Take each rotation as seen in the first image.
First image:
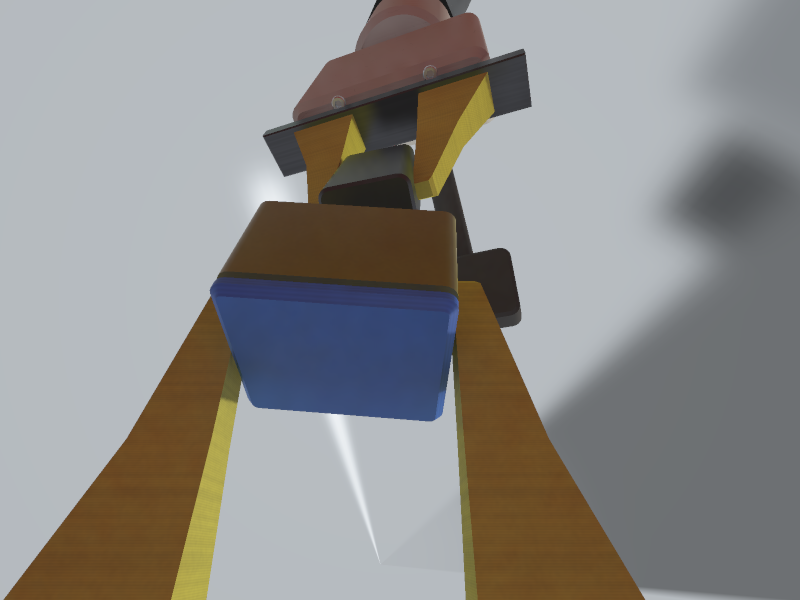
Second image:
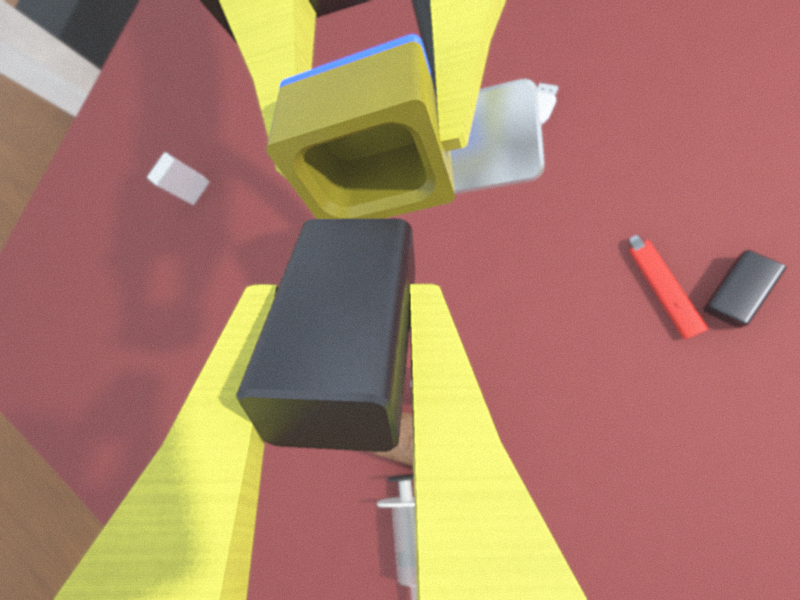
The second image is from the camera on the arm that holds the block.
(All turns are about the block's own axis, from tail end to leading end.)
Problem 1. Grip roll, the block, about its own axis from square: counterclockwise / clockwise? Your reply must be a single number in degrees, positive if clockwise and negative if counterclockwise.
5

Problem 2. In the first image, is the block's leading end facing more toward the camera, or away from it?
toward

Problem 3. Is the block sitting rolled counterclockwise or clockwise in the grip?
clockwise
